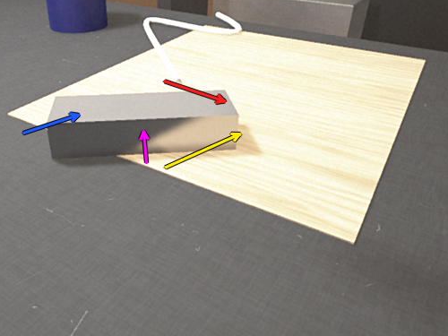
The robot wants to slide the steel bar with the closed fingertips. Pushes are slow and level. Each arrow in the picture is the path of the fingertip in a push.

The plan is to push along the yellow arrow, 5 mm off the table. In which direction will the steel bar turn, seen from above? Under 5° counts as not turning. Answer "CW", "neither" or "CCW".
CCW
